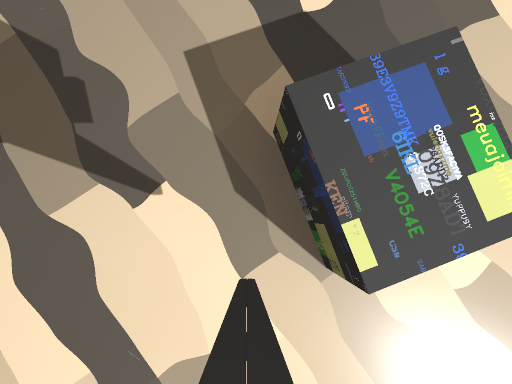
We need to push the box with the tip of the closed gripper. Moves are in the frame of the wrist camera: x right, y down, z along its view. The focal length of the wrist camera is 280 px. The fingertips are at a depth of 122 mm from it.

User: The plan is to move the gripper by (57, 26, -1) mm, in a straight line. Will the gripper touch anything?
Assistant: No.

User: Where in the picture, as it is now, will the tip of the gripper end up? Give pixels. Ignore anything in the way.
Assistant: (378, 343)

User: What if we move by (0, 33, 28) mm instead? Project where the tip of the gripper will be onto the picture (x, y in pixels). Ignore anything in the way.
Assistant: (248, 327)

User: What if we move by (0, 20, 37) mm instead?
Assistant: (249, 297)
